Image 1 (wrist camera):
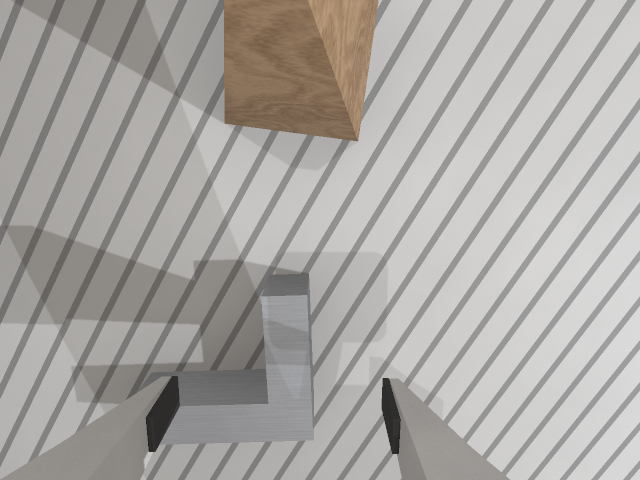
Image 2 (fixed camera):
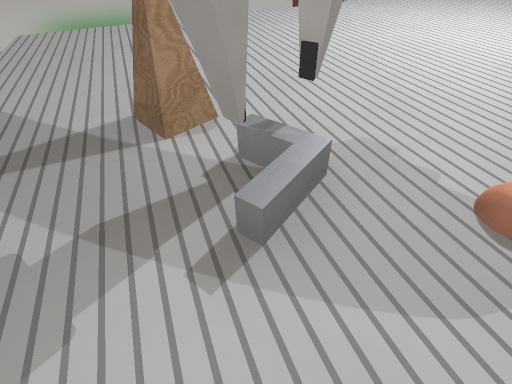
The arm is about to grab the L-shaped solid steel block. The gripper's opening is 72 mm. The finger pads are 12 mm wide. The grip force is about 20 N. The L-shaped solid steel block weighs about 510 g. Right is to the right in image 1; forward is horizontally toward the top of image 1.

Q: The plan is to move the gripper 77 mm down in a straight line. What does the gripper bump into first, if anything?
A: The table
